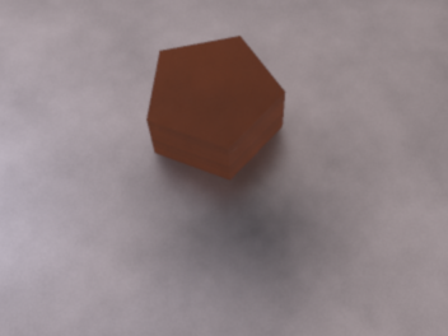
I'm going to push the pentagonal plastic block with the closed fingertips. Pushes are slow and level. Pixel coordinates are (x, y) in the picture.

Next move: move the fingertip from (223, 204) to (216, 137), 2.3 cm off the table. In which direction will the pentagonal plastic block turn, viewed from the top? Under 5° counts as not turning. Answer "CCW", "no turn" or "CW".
no turn

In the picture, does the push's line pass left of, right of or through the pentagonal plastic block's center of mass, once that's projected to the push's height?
Through it
